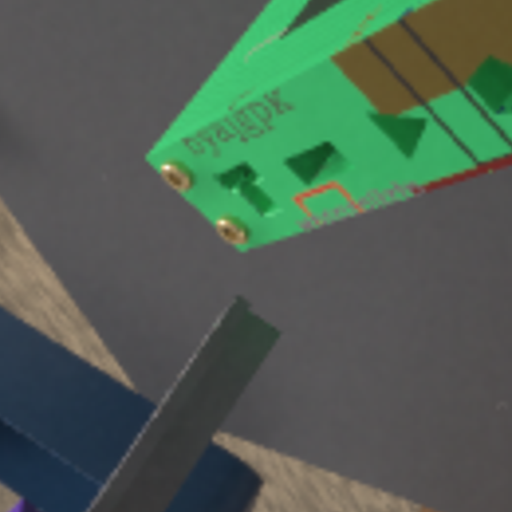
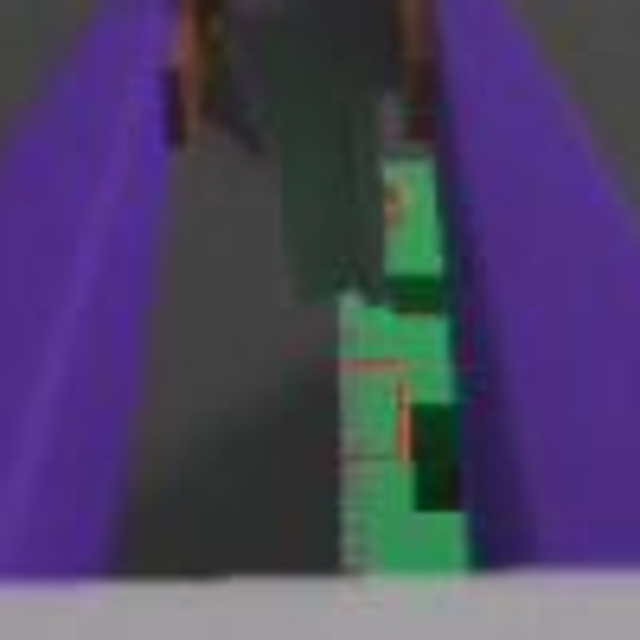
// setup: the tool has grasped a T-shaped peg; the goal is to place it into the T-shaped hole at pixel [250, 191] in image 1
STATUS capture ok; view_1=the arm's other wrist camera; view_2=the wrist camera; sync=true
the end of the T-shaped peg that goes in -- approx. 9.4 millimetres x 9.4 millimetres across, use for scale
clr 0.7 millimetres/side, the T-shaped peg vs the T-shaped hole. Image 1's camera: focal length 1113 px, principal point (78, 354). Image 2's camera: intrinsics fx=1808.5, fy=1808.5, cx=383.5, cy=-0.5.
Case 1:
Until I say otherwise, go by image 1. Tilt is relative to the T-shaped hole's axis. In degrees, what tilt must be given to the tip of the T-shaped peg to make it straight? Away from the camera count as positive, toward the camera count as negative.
+2°

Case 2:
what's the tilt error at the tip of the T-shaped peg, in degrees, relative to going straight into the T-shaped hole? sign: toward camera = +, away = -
+2°

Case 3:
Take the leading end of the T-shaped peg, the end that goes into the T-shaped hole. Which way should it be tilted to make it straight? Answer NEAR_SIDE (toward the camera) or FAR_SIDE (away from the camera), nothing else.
FAR_SIDE

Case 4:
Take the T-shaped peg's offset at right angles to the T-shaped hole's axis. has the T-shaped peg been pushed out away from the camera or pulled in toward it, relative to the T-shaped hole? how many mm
pulled in toward the camera, 3.1 mm

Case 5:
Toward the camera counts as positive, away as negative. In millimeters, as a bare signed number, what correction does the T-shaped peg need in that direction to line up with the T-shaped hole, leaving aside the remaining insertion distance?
-3.1

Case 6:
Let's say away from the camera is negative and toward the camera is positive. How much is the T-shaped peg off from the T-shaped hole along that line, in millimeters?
+3.1 mm

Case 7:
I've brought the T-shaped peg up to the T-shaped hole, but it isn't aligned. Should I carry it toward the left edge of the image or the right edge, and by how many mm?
The left edge, 13.1 mm

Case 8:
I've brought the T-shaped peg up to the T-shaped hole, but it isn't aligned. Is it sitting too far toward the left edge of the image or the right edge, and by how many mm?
The right edge, 13.1 mm

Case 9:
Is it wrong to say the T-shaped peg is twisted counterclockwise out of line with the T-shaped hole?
No

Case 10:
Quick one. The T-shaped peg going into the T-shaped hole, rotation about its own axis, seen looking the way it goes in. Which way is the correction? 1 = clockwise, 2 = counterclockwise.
1
